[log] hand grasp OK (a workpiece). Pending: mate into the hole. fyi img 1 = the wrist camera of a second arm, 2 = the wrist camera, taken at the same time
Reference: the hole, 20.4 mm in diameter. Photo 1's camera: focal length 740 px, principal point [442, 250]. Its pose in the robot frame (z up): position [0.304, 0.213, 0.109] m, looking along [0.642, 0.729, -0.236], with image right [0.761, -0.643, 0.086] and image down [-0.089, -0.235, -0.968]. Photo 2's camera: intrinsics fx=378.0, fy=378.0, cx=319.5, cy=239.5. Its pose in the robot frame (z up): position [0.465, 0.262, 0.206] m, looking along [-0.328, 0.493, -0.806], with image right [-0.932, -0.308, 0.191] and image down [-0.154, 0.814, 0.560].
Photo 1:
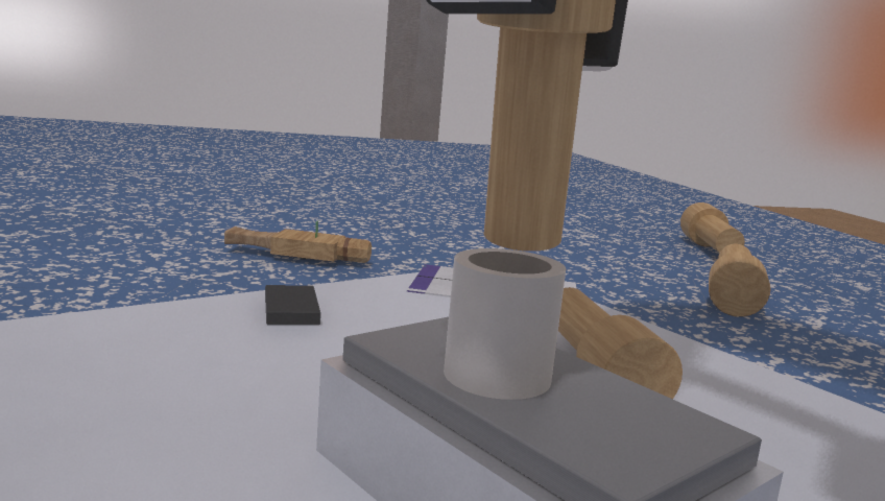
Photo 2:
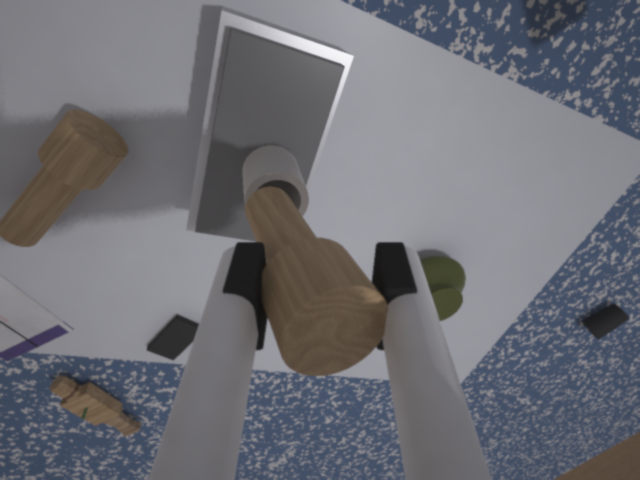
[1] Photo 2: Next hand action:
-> Tilt the workpiece's back end 9.2° left and 2.3° to the far side, pivoting on its tip. Move the workpiece 3.9 mm right and 1.1 mm to the far side. Then slide it straight in.
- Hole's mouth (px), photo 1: [509, 262]
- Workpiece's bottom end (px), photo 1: [522, 236]
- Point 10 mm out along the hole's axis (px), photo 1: [514, 222]
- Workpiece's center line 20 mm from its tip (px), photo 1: [530, 157]
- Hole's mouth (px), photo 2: [277, 202]
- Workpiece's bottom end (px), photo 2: [268, 208]
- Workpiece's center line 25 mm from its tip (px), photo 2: [285, 238]
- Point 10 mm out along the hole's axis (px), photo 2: [279, 214]
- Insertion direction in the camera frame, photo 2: [-0.19, -0.56, 0.81]
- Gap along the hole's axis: 6.1 mm
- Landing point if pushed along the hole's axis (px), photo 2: [267, 201]
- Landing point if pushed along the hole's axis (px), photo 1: [519, 260]

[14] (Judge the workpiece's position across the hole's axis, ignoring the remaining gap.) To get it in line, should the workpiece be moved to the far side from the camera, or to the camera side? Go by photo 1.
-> To the camera side, 3.4 mm.

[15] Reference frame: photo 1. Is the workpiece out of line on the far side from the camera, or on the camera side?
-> On the far side from the camera, 3.4 mm.
